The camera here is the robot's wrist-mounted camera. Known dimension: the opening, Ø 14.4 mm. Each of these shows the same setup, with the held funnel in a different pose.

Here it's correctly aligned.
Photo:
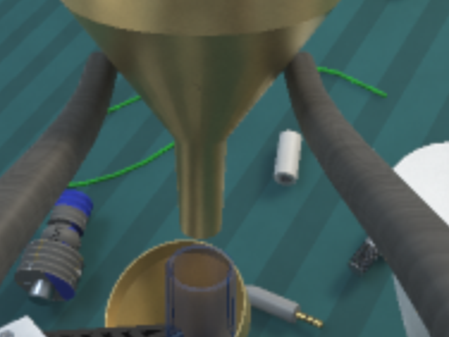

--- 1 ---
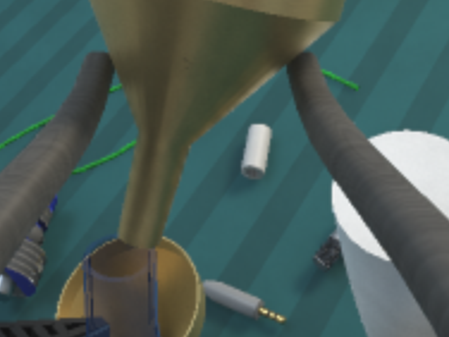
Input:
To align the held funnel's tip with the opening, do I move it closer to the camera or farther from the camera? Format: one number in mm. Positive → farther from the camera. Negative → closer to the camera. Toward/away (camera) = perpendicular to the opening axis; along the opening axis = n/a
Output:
2

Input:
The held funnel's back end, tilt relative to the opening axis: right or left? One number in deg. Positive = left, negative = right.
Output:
-15.7
